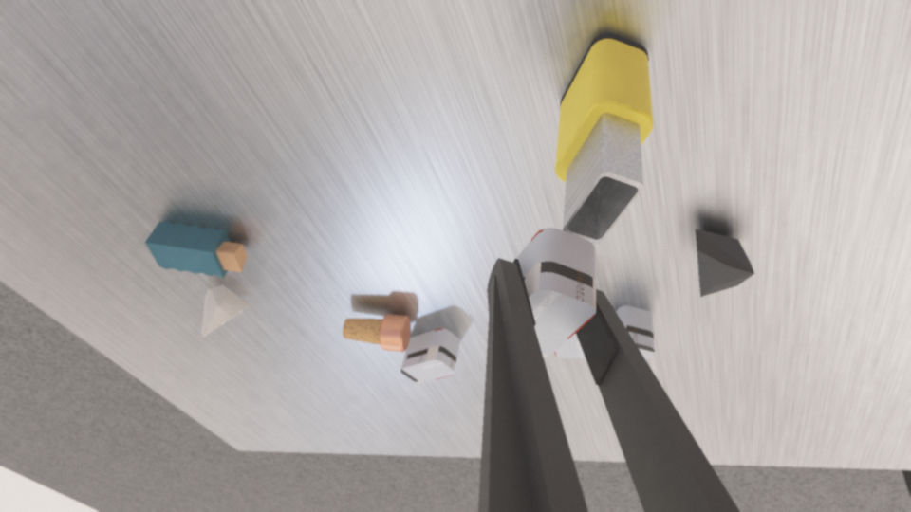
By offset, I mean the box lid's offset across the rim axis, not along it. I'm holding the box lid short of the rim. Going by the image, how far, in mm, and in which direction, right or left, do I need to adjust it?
14 mm, right
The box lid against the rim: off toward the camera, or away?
away
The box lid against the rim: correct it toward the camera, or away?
toward the camera
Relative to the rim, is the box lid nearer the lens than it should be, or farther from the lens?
Farther
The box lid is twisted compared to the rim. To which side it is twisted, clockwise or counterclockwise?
Clockwise
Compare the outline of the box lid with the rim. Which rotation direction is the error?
Clockwise
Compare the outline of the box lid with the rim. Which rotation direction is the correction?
Counterclockwise
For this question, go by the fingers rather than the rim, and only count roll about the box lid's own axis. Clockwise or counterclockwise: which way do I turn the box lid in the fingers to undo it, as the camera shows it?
counterclockwise
